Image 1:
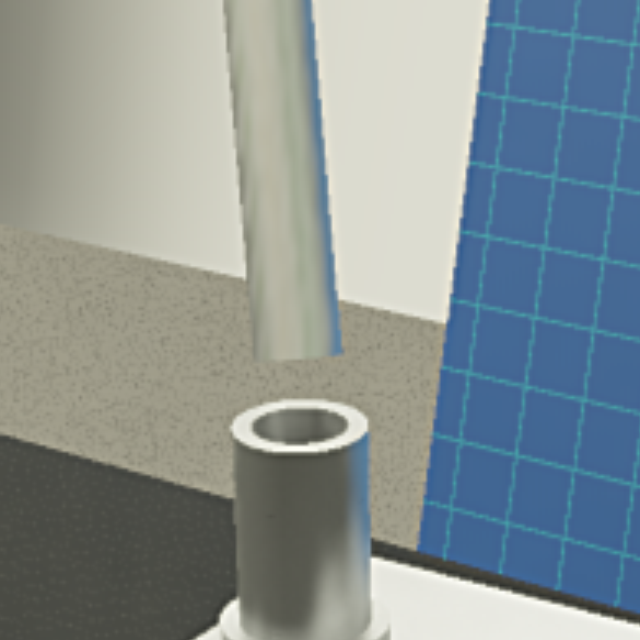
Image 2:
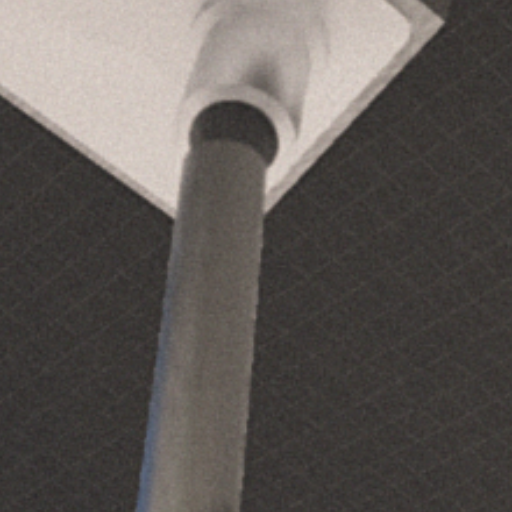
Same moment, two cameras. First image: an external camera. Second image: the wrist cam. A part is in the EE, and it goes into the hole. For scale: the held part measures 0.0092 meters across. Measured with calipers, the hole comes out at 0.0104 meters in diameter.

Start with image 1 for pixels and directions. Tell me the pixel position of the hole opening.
(299, 425)
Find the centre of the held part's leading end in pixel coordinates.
(298, 358)
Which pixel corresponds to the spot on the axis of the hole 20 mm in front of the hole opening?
(294, 244)
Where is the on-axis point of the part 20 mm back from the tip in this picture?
(281, 164)
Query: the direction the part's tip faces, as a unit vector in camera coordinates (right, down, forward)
[0.09, 1.00, 0.04]
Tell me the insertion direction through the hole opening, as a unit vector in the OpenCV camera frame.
[0.04, 0.92, 0.38]
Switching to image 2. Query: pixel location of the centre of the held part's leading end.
(224, 169)
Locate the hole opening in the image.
(233, 141)
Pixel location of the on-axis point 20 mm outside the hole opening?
(209, 227)
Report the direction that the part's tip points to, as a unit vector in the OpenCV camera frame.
[-0.01, -0.78, 0.63]
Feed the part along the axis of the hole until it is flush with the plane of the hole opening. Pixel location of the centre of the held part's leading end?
(233, 138)
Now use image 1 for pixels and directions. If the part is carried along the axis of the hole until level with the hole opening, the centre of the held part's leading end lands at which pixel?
(300, 427)
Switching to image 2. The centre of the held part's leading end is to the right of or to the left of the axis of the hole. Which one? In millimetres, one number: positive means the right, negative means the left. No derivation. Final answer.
0
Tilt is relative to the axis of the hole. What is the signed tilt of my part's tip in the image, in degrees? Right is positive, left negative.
-7°
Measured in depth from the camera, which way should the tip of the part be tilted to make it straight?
Away from the camera
